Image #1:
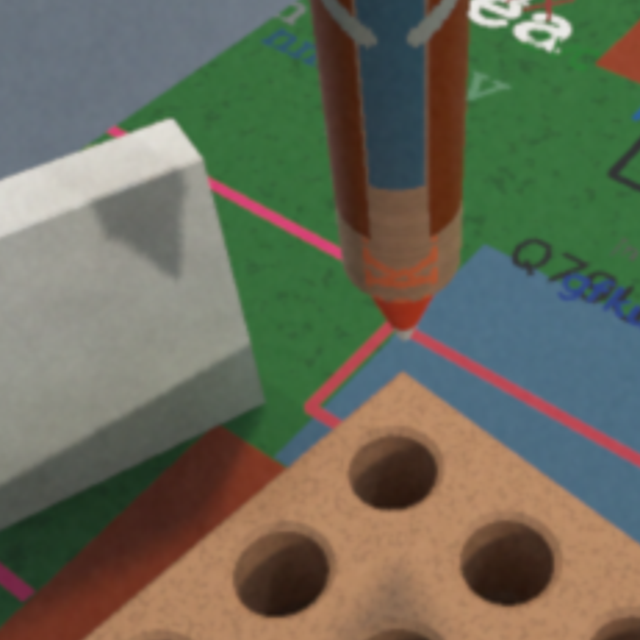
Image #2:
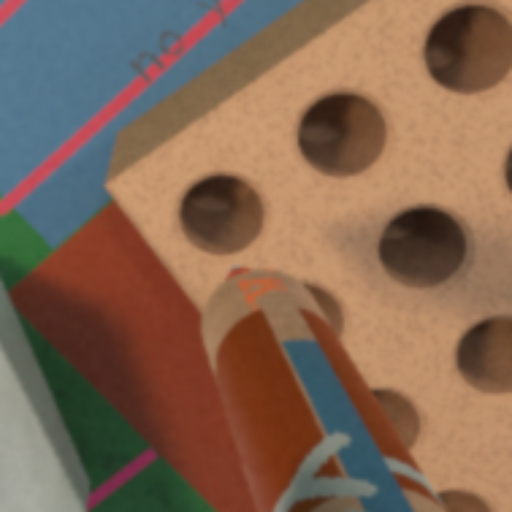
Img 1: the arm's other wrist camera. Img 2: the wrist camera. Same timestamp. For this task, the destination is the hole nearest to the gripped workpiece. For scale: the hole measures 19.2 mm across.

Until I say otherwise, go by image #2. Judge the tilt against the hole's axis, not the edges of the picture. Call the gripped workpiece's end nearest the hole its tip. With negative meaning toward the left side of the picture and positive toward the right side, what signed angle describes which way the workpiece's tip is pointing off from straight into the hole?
-6°
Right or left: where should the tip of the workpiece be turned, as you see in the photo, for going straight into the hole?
right
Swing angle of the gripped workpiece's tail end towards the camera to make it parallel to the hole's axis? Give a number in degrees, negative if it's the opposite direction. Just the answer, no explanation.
1
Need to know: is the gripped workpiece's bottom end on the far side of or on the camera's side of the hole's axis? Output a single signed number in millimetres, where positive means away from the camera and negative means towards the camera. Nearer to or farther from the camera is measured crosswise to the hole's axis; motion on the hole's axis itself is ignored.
-4.1
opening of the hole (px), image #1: (392, 468)
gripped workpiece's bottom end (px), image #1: (404, 336)
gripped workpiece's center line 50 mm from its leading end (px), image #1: (395, 123)
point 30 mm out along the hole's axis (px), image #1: (384, 381)
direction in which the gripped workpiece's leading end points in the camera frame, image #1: [-0.03, 0.49, 0.87]
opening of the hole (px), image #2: (221, 217)
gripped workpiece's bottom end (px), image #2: (235, 270)
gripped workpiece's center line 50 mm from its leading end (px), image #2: (301, 413)
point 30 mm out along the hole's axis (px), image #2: (229, 266)
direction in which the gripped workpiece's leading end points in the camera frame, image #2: [-0.02, -0.24, 0.97]
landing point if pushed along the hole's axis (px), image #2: (223, 200)
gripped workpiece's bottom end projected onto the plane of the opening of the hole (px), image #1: (412, 466)
